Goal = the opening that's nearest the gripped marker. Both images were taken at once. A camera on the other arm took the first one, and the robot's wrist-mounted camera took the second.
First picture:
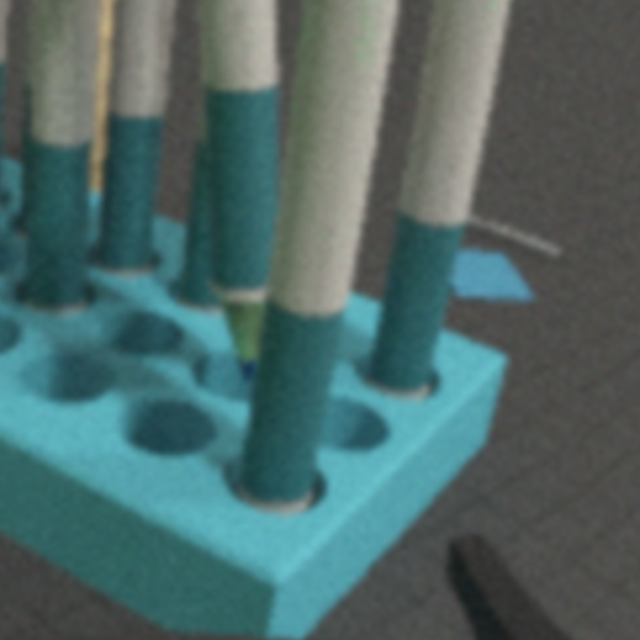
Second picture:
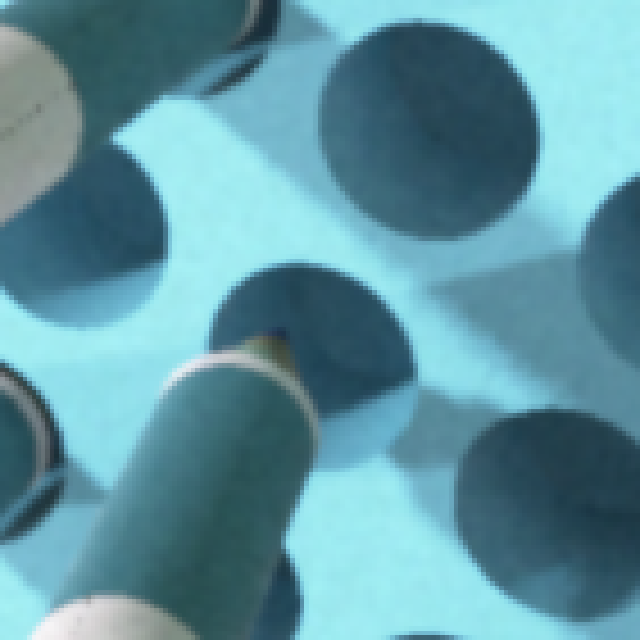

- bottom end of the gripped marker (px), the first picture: [246, 378]
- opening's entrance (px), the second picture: [310, 367]
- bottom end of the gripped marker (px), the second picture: [280, 334]

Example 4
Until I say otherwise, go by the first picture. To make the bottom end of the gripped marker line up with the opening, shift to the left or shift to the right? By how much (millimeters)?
left, 1.7 mm
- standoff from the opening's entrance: 2.0 mm
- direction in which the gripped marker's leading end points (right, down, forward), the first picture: [0.05, 0.87, 0.48]

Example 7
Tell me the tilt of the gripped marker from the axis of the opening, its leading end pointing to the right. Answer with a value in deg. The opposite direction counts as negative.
7.9

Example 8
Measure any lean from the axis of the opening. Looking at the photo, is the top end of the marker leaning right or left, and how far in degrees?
Left, 7.9°
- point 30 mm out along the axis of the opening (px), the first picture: [256, 239]
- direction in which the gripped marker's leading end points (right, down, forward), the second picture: [0.24, -0.24, 0.94]

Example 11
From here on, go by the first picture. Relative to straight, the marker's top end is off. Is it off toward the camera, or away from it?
away

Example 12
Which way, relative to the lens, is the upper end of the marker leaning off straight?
Away from the lens
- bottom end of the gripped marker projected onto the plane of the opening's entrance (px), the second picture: [287, 326]
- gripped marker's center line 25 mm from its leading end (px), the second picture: [222, 461]

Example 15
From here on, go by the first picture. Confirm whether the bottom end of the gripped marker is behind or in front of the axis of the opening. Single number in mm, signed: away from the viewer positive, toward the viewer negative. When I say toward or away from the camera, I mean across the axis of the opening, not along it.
-3.6

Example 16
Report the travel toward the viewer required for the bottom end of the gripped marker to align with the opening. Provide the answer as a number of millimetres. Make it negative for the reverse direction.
-3.6
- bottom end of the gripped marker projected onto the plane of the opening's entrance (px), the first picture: [245, 386]
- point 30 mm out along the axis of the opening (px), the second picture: [189, 510]
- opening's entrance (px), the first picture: [238, 376]
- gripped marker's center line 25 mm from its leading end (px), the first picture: [244, 260]
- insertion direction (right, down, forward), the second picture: [0.37, -0.21, 0.90]
